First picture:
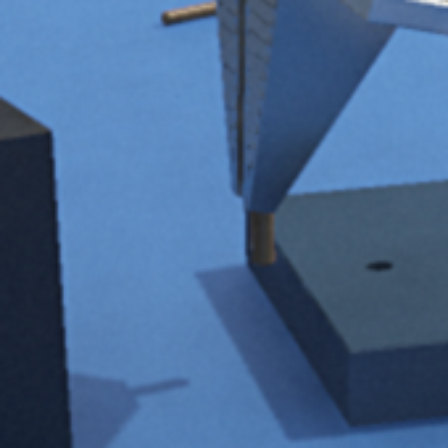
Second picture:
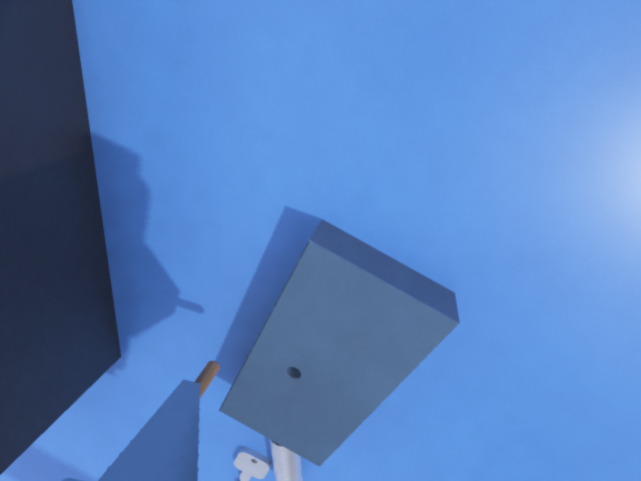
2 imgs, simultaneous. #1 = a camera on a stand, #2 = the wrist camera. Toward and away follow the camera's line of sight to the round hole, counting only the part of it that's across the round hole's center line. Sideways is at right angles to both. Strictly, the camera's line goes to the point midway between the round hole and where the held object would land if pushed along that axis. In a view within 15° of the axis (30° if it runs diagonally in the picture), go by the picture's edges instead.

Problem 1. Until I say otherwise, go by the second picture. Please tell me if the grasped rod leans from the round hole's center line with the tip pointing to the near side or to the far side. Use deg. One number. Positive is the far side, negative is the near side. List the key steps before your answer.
Tip at [214, 364]
10 mm back along its center line: [200, 385]
If it were straight, that would be at [200, 384]
The difference has a component of 0.5 px to the far side
At about 1.65 px/mm, that's 0.5 / 1.65 = 0.3 mm
Its tail end leans asin(0.3 / 10) = 2° that way, so its tip points to the near side
So: -2

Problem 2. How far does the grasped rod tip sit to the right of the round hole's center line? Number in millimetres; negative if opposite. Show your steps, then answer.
Tip at [214, 364], round hole at [293, 373]
Gap along the axis ≈ 6.7 mm
Pushed straight in, it lands at [223, 351]
Its miss has a component of 71.7 px left
Scale that way ≈ 2.52 px/mm
Offset = 71.7 / 2.52 = 28.5 mm
So: -28.5
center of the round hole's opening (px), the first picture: [378, 265]
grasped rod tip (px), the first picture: [263, 263]
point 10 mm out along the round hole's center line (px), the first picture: [378, 223]
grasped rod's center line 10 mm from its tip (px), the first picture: [262, 220]
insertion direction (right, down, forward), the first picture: [0.03, 0.92, 0.39]
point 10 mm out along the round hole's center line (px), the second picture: [284, 394]
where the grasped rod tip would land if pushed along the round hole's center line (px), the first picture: [263, 292]

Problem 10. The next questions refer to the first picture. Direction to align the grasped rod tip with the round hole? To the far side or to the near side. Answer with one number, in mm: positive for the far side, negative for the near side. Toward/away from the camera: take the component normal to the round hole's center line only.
15.5
